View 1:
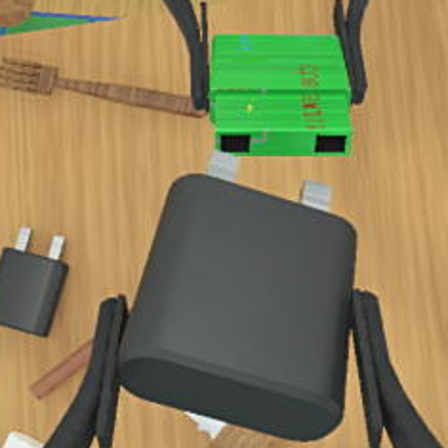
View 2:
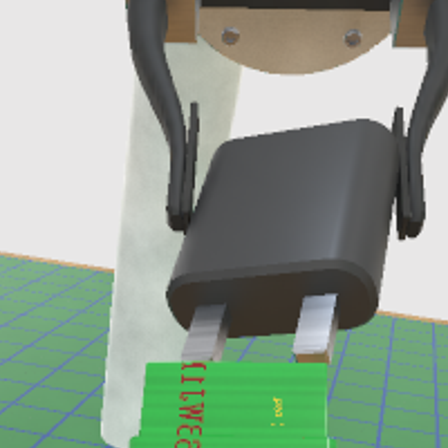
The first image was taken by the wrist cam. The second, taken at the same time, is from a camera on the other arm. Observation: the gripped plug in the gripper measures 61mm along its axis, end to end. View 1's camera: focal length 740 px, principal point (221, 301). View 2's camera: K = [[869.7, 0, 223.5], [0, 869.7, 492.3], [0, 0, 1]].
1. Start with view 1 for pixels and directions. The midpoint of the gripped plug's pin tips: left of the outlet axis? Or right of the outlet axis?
left
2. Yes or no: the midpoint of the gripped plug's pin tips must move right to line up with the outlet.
yes
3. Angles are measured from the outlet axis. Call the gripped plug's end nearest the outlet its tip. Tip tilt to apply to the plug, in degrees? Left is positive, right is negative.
+10°
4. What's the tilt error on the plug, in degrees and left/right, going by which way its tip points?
10° right
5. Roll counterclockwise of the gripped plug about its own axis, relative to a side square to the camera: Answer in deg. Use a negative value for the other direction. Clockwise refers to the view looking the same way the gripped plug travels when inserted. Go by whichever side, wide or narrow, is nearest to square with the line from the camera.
-9
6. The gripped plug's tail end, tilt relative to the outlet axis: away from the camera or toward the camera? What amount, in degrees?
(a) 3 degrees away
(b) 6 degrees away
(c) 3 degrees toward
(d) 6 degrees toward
b
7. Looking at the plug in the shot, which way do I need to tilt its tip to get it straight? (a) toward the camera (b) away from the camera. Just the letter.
b
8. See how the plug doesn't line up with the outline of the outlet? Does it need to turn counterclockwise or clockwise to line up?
counterclockwise
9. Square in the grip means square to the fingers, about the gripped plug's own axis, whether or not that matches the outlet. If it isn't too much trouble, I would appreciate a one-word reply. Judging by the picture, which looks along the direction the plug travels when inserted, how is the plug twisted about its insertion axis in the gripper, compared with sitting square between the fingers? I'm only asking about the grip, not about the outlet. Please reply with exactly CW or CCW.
CW
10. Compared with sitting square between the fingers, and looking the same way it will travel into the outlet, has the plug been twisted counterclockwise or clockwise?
clockwise
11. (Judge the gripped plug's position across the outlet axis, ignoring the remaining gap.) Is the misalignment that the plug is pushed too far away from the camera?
Yes
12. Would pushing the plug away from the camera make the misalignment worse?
Yes
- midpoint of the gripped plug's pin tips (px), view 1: (270, 172)
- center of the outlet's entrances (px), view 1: (282, 143)
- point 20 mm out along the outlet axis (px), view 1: (287, 195)
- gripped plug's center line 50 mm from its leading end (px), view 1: (236, 350)
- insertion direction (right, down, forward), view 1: [0.01, -0.70, 0.71]
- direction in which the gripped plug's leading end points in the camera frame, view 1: [0.17, -0.78, 0.61]
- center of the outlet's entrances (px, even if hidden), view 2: (236, 373)
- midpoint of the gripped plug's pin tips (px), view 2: (253, 363)
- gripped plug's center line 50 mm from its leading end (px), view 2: (296, 193)
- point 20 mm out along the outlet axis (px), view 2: (240, 285)
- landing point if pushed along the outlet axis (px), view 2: (252, 386)
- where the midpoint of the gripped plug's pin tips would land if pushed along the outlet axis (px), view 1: (269, 159)
